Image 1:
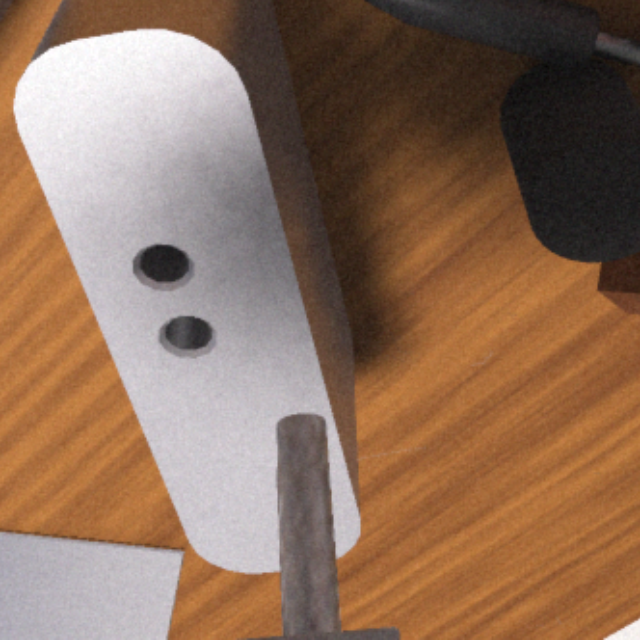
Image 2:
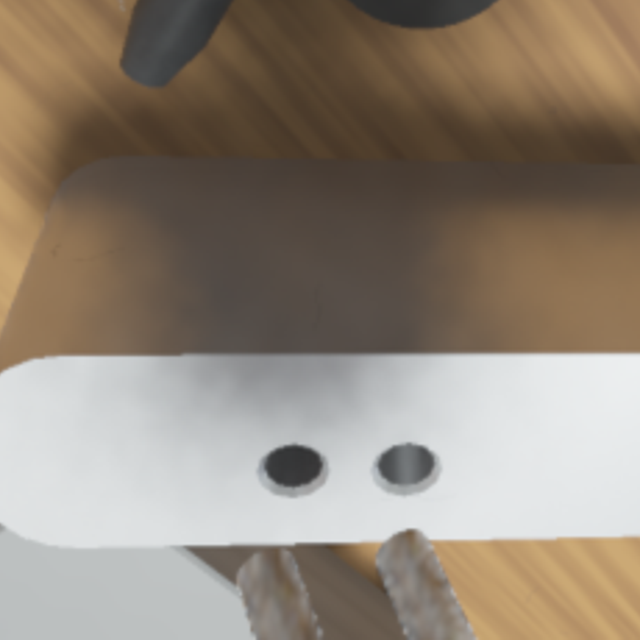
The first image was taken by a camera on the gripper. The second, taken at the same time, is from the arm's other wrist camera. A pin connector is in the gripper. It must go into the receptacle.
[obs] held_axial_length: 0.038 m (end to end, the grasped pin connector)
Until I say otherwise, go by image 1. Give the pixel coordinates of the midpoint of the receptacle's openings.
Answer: [175, 303]

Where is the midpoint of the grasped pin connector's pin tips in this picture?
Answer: [300, 445]

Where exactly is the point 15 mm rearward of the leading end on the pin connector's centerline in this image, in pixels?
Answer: [309, 613]

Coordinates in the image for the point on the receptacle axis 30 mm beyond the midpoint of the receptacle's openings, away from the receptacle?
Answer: [137, 520]

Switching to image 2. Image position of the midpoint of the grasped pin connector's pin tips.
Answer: [335, 560]

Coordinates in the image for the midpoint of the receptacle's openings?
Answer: [350, 470]

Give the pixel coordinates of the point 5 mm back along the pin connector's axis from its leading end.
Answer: [355, 610]

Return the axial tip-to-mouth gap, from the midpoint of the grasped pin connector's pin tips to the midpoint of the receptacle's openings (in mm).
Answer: 25 mm

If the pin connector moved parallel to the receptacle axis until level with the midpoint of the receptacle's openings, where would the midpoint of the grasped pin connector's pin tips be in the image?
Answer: [339, 347]

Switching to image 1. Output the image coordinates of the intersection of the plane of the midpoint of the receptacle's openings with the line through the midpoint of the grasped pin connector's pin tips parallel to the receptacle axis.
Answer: [303, 273]

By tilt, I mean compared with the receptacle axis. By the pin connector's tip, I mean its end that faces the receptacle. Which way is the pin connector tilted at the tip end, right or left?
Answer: Left

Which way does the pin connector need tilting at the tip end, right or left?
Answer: Right

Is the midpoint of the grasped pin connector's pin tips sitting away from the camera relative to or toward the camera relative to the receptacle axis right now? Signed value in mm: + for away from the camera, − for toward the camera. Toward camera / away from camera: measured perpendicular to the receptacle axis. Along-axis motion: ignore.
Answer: -7

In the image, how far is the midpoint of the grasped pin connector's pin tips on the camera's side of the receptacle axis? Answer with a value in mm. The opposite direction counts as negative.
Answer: 7

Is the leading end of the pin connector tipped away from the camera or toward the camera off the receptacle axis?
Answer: toward

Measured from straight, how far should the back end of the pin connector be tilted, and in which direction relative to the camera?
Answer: 18°, toward the camera

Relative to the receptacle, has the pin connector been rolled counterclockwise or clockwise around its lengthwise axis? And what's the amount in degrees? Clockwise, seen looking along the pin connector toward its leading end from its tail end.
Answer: clockwise, 12°

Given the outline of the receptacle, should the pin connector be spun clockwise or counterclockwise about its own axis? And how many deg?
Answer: counterclockwise, 12°

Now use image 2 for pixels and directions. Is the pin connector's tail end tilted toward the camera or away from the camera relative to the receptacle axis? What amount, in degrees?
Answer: 0°

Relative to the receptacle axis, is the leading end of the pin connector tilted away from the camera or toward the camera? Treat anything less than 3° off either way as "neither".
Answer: neither

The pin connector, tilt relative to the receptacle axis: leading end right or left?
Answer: left
